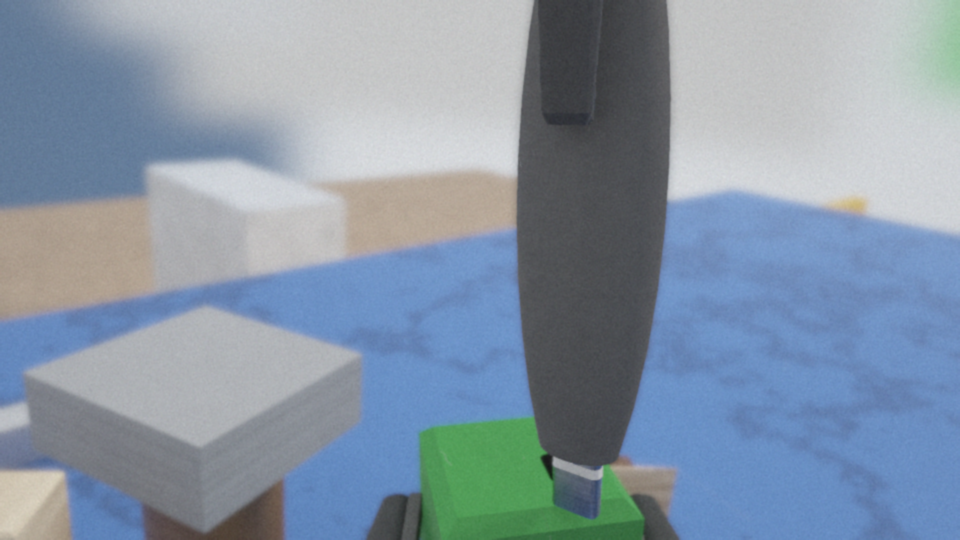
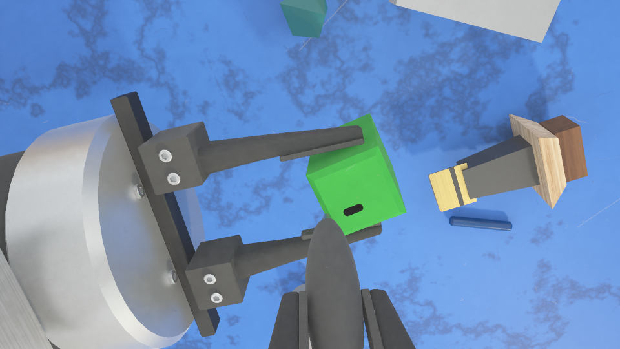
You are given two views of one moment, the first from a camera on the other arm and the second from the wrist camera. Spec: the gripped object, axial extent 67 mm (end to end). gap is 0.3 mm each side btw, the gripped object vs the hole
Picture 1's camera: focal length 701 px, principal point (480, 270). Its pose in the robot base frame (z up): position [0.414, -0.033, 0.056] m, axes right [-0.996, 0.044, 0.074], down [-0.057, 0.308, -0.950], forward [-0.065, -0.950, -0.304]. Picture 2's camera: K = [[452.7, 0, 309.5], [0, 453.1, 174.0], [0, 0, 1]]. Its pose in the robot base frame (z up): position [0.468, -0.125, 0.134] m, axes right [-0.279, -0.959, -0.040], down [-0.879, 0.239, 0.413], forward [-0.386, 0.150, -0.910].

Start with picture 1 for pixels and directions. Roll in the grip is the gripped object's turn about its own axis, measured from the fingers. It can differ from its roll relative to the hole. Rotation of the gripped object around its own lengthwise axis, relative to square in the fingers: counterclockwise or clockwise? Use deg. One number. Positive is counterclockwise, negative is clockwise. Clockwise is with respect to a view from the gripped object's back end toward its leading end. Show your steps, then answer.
Across its leading end, its midline runs from (553, 500) to (598, 517)
Square in the fingers, that would run from (550, 505) to (601, 511)
So it's rolled about 25° clockwise
Answer: -25

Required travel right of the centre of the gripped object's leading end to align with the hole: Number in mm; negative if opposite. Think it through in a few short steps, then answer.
Leading end at (575, 508), hole at (554, 467)
Gap along the axis ≈ 1.2 mm
Pushed straight in, it lands at (575, 516)
Its miss has a component of 23.0 px right
Scale that way ≈ 7.98 px/mm
Offset = 23.0 / 7.98 = 2.9 mm
Answer: -2.9

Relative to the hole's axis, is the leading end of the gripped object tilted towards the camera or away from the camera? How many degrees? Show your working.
Leading end at (575, 508)
30 mm back along its center line: (586, 263)
If it were straight, that would be at (590, 269)
The difference has a component of 7.6 px away from the camera
At about 2.86 px/mm, that's 7.6 / 2.86 = 2.7 mm
Its back end leans asin(2.7 / 30) = 5° that way, so its leading end points towards the camera
Answer: Towards, 5°

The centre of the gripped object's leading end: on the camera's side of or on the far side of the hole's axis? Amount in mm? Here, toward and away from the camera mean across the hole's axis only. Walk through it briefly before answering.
Picture 1: leading end at (575, 508), hole at (554, 467)
Picture 2: leading end at (324, 220), hole at (353, 209)
Let g be the gap along the axis, d the offset away from picture 1's camera, and s the offset to the right in picture 1
s ≈ 2.9 mm
In picture 1 it looks -4.5 mm out along the axis: 0.83 g + 0.56 d - 0.01 s = -4.5
In picture 2 it looks -9.7 mm across the axis (right is positive): 1.0 d + 0.01 s = -9.7
Solving: g = 1.2 mm, d = -9.7 mm
Answer: Camera's side, 9.7 mm

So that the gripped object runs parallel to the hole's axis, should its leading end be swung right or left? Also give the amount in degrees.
Left, 1°

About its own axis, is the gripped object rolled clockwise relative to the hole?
No

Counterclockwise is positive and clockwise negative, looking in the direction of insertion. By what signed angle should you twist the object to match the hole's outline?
-41°
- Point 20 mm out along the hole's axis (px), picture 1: (561, 329)
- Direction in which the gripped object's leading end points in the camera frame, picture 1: [-0.01, 0.97, 0.23]
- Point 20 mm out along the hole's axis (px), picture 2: (354, 239)
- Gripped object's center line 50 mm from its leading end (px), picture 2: (334, 316)
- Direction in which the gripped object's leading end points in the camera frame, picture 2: [-0.02, -0.34, 0.94]
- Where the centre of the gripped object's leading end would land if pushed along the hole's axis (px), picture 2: (324, 219)

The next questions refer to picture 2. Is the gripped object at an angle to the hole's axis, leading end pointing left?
Yes

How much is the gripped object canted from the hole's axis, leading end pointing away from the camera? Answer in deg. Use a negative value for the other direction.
1

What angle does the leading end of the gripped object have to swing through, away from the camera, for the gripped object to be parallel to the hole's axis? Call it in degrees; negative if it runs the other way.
-1
